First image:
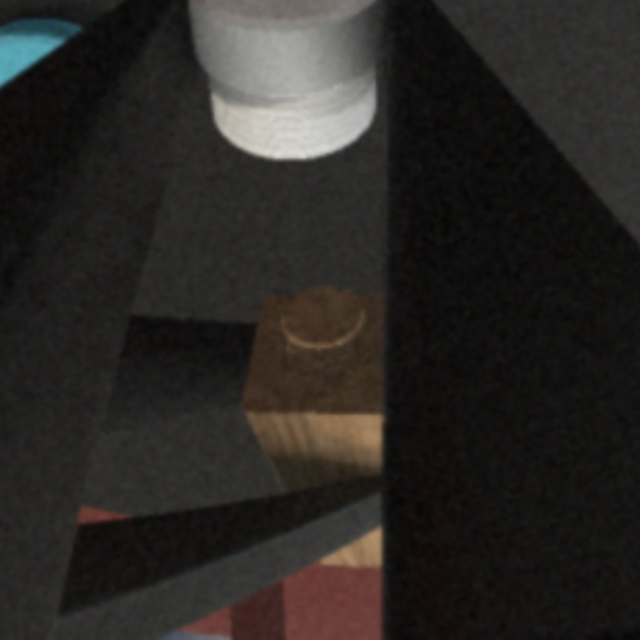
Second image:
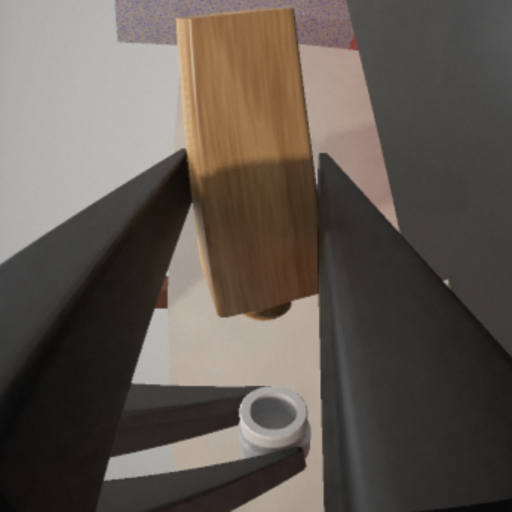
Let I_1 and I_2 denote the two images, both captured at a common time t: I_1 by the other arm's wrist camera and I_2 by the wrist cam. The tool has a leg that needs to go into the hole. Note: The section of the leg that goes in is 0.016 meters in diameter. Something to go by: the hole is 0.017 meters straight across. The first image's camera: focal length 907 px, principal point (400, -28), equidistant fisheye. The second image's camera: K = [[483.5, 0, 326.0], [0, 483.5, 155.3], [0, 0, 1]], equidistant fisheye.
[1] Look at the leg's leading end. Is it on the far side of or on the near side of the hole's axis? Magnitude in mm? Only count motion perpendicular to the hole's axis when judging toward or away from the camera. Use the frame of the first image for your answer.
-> near side, 1.1 mm
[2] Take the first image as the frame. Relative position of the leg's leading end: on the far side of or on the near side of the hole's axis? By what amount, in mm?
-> near side, 1.1 mm
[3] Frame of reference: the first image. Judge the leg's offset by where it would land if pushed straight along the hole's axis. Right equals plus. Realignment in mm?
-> -2.0 mm
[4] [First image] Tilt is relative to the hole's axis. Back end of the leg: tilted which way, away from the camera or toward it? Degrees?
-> Toward the camera, 5.2°
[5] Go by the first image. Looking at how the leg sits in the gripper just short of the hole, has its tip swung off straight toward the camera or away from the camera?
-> Its tip has swung 5.2° away from the camera.
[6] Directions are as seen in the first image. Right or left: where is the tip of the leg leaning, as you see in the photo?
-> left
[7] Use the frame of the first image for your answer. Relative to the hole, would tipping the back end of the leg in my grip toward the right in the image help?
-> No
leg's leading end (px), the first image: (322, 314)
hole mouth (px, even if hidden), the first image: (294, 106)
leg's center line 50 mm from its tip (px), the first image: (355, 458)
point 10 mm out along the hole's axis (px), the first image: (298, 155)
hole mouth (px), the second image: (273, 410)
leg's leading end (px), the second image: (265, 305)
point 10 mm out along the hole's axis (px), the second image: (272, 394)
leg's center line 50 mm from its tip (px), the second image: (243, 141)
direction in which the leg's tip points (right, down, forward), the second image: [0.06, 0.94, 0.33]
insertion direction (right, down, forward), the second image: [-0.05, 0.92, 0.40]
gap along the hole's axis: 49.7 mm
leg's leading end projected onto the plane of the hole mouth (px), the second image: (269, 406)
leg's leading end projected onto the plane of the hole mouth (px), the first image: (308, 110)
